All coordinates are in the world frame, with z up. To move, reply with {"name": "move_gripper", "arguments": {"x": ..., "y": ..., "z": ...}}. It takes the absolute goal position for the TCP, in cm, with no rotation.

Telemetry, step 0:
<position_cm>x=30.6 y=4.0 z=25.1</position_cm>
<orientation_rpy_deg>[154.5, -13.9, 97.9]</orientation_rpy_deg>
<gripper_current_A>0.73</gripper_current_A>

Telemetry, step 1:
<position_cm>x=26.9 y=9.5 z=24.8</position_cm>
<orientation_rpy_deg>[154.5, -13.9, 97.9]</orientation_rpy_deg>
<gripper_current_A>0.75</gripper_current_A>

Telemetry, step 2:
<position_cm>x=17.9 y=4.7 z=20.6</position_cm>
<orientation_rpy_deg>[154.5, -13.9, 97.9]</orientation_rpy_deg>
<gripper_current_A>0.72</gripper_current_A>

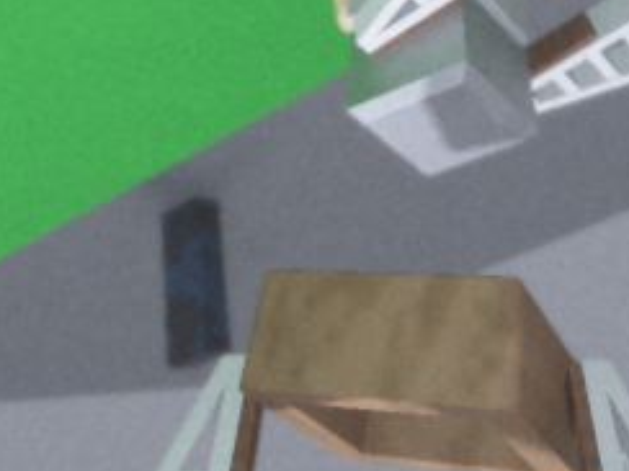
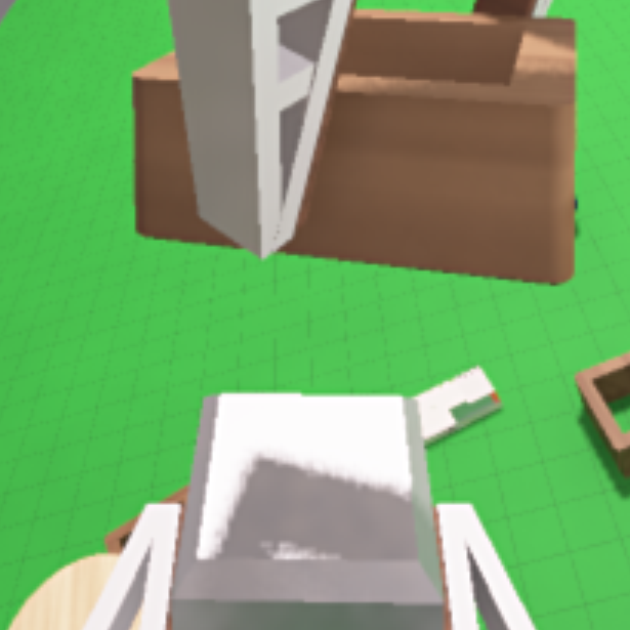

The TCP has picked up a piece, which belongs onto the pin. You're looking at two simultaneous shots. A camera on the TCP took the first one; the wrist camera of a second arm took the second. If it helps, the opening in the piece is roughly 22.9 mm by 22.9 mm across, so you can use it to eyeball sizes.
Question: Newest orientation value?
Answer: [154.5, -13.9, 97.9]
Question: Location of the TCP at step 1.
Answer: x=26.9 y=9.5 z=24.8
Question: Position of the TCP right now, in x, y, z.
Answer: x=17.9 y=4.7 z=20.6
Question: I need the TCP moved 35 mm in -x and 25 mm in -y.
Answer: {"name": "move_gripper", "arguments": {"x": 14.4, "y": 2.2, "z": 20.6}}
